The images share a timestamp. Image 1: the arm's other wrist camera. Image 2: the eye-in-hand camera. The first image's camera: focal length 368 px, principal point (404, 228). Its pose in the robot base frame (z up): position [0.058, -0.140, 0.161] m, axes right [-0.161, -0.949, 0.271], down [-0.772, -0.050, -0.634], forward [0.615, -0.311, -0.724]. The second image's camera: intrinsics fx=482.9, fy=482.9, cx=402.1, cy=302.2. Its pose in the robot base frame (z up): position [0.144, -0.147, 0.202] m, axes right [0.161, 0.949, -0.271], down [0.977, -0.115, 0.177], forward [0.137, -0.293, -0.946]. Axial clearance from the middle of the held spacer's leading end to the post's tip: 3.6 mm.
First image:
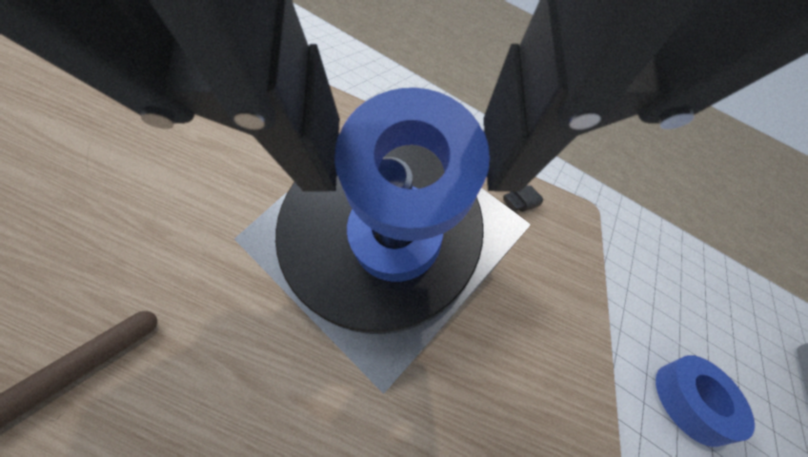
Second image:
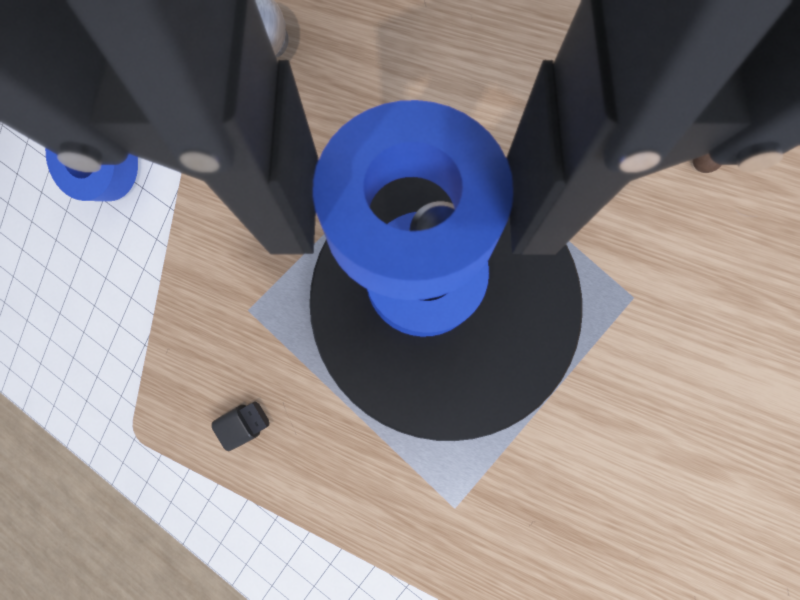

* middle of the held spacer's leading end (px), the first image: (411, 175)
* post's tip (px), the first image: (387, 175)
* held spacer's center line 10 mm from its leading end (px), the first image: (411, 160)
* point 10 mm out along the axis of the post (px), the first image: (384, 158)
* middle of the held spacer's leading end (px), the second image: (411, 215)
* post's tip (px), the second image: (442, 229)
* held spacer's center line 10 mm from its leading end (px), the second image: (412, 195)
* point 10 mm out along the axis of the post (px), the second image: (447, 216)
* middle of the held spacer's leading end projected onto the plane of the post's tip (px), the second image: (410, 220)
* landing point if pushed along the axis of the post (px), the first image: (411, 181)

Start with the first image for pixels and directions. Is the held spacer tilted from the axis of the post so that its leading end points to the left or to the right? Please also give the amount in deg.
left, 1°

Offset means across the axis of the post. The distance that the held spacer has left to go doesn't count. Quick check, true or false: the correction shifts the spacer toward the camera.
False

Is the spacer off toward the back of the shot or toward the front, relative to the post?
Toward the front

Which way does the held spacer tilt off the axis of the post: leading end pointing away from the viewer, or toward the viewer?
away

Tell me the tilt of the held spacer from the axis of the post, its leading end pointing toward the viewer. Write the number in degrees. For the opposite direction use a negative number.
-6

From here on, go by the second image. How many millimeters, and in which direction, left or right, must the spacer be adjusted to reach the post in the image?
8 mm, right

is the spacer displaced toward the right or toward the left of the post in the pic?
toward the left
